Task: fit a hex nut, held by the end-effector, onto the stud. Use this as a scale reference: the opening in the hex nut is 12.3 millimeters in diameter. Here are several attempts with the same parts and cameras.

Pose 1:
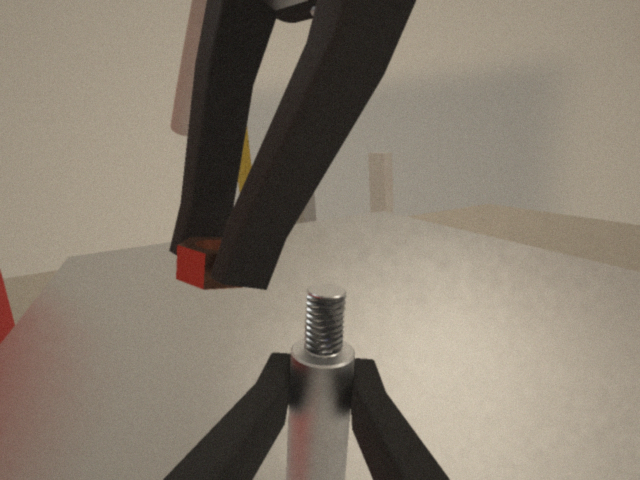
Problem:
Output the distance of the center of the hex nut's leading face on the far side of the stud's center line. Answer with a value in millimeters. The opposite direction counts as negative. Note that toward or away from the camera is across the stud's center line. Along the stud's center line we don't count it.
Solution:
+6.2
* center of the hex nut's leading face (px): (215, 278)
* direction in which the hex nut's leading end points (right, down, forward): [-0.11, 0.97, 0.21]

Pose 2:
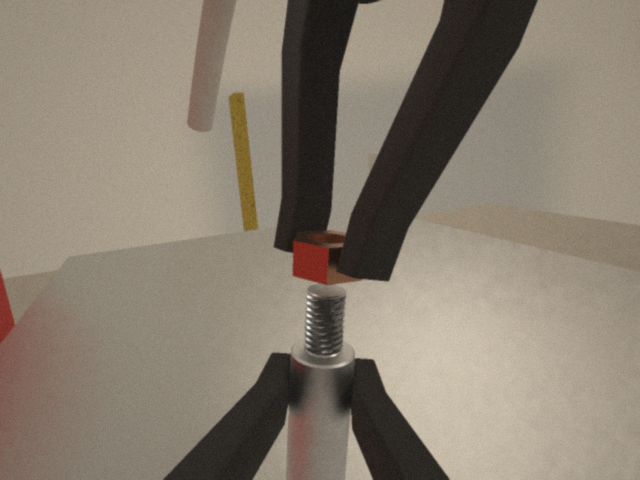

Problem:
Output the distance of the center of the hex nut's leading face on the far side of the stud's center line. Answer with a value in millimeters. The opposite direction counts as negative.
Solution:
0.0
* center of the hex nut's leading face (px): (327, 272)
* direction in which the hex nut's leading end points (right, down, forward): [-0.05, 0.97, 0.23]

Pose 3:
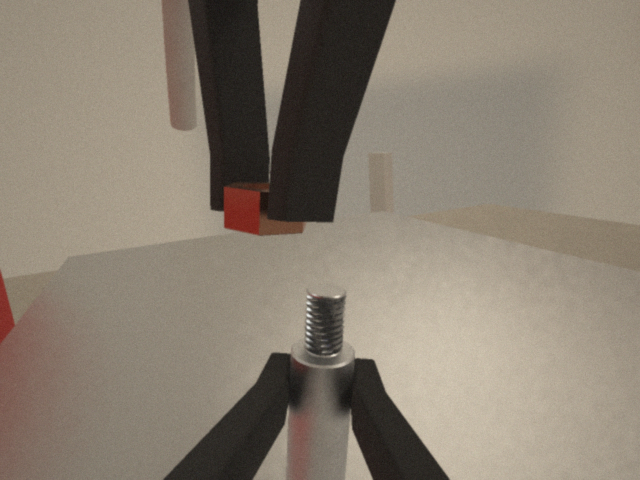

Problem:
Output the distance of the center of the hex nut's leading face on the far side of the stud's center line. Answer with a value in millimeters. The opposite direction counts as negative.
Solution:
-8.9
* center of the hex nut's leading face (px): (267, 226)
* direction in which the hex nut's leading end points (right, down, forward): [-0.05, 0.97, 0.23]

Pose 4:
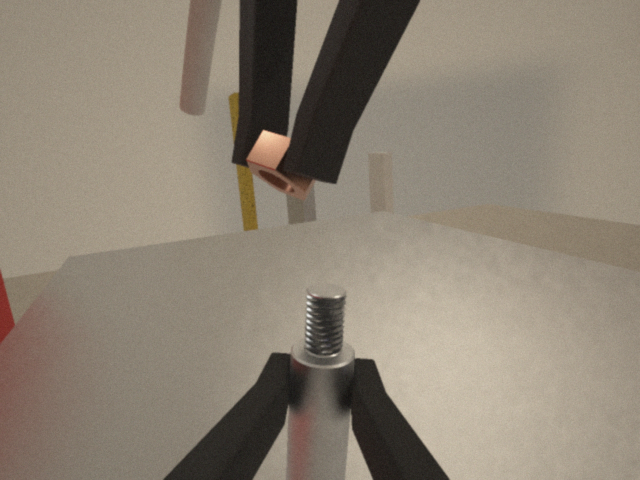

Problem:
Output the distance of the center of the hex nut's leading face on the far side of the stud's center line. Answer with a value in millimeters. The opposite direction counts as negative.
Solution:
+10.5
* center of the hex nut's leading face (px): (276, 181)
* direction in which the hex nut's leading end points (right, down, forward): [-0.47, 0.87, -0.15]

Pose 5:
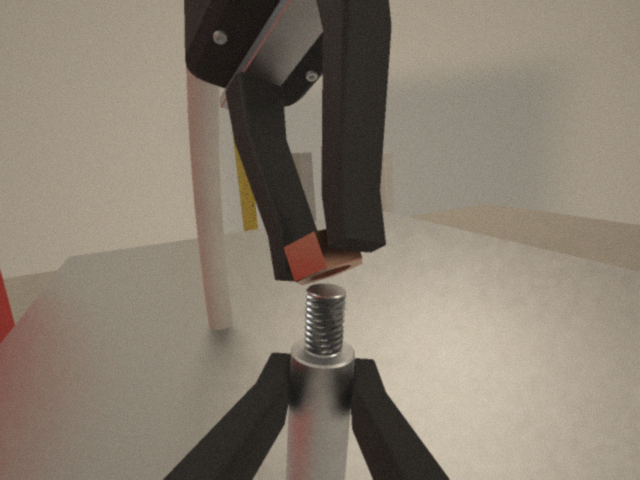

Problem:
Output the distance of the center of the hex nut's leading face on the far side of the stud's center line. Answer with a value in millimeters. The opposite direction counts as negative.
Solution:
-2.4
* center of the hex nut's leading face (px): (330, 272)
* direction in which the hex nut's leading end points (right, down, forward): [0.33, 0.92, -0.21]

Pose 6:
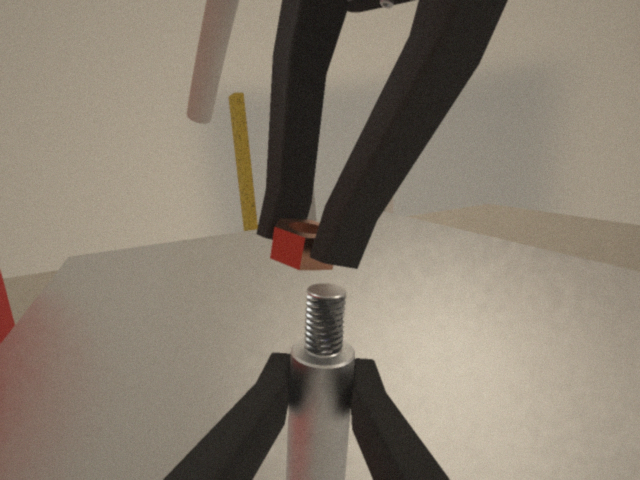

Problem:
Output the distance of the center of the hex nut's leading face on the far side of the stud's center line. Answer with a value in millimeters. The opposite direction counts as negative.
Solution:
+11.8
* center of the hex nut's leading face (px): (302, 258)
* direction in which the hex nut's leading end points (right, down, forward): [-0.17, 0.94, 0.28]

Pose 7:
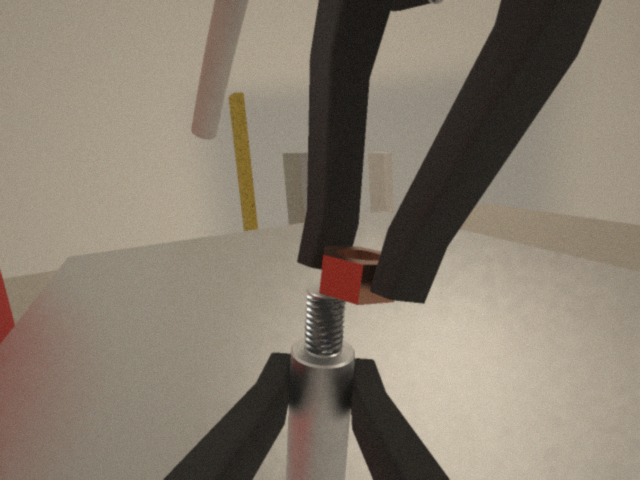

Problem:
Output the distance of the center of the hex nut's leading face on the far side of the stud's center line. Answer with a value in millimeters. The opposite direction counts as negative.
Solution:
-8.6
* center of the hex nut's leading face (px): (355, 291)
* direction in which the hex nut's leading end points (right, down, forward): [-0.11, 0.98, 0.18]

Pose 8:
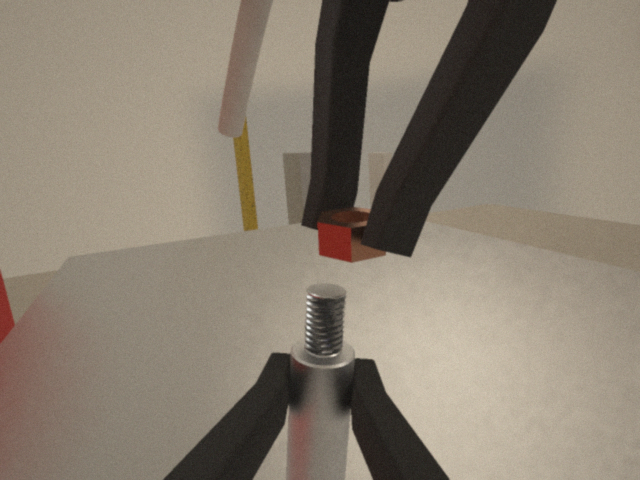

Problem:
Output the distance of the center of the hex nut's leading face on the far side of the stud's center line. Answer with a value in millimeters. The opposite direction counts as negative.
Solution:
+7.3
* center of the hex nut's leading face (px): (352, 249)
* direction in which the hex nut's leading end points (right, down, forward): [0.04, 0.94, 0.33]
